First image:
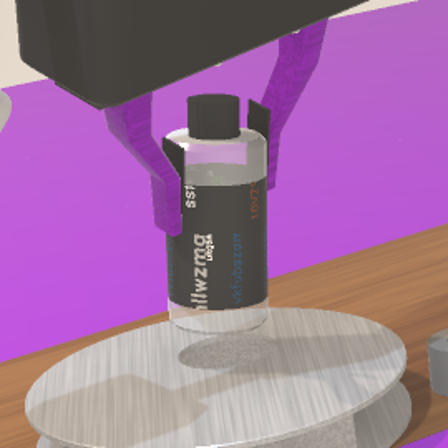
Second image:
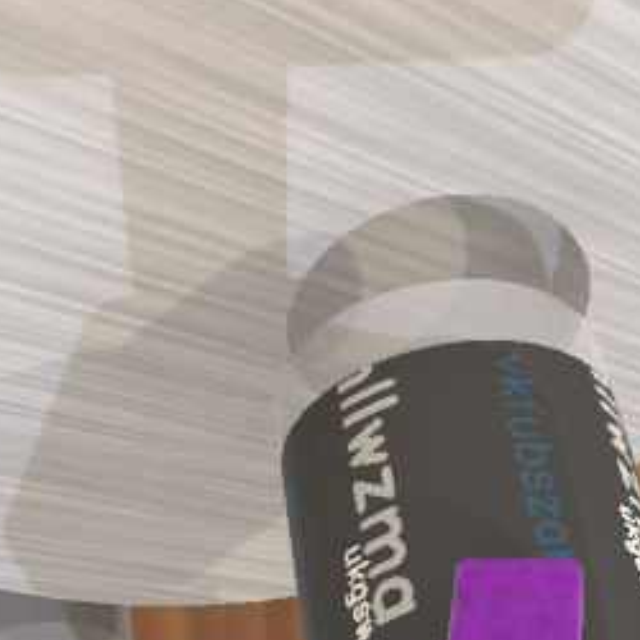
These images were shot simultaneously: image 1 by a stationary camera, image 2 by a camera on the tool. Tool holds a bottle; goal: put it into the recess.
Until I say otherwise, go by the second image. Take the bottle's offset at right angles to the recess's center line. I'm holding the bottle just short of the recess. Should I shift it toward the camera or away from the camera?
I should shift it away from the camera.

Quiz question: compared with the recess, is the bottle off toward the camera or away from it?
Toward it

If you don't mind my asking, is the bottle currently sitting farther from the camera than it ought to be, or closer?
closer

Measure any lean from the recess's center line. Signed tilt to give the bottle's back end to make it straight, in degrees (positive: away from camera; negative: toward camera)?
-5°

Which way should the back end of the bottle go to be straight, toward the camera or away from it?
Toward the camera, by 5°.

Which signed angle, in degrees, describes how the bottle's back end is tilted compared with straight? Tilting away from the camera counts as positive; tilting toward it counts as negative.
+5°

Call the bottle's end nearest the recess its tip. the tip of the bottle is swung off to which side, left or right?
right

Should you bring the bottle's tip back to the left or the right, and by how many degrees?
The left, 5°

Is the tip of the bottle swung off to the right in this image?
Yes.

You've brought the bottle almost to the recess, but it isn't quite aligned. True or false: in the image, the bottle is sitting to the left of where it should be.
True

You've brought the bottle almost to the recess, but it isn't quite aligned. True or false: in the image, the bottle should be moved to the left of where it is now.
False
